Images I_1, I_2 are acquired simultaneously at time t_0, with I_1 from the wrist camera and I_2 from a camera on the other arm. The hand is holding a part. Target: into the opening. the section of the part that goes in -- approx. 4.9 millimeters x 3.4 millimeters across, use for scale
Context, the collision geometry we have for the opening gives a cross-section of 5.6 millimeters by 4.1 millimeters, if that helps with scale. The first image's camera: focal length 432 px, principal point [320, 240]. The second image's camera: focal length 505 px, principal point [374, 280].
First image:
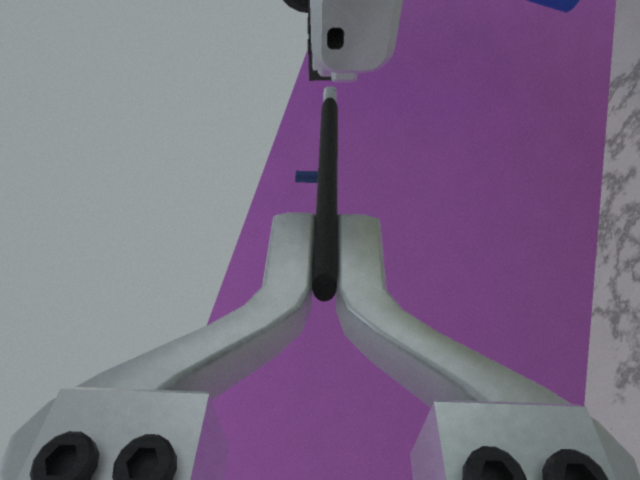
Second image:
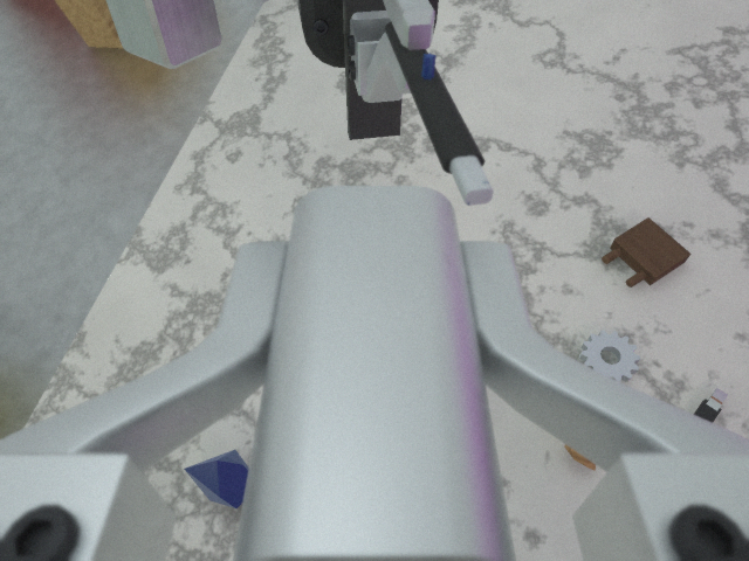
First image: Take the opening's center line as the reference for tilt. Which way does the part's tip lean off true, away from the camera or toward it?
Away
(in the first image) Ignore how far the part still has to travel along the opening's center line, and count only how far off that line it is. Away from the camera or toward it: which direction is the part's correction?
Toward the camera.
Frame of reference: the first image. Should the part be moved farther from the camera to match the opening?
No
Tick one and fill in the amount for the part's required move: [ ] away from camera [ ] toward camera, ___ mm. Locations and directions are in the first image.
Toward camera, 14.9 mm
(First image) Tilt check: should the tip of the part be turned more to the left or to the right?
left
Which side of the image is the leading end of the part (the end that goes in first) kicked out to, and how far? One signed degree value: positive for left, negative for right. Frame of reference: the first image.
-2°
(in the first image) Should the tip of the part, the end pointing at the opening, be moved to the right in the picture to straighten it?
No
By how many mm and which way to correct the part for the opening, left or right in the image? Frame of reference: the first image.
2.4 mm right
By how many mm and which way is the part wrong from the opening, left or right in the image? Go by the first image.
2.4 mm left
